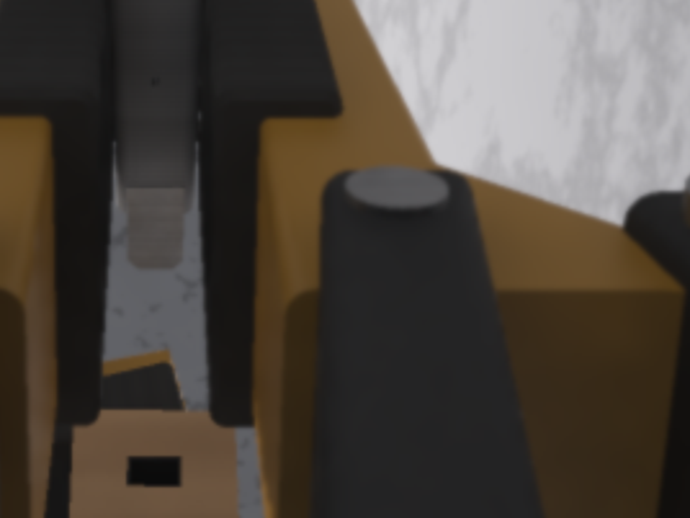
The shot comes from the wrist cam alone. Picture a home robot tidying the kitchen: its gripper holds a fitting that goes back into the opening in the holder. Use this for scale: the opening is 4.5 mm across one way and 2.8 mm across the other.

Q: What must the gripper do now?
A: It's lined up and straight, so slide it straight in.

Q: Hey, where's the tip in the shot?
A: (155, 262)

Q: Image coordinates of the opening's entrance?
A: (154, 471)

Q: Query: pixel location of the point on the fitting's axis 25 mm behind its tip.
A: (156, 25)

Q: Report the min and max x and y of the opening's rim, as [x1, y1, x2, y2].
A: [129, 457, 179, 484]

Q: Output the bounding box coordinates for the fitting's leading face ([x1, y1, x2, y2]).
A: [138, 254, 171, 269]

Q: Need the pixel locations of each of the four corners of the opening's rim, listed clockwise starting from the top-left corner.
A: (129, 457), (179, 458), (179, 484), (129, 484)

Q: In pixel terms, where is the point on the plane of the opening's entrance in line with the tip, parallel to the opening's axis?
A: (154, 471)
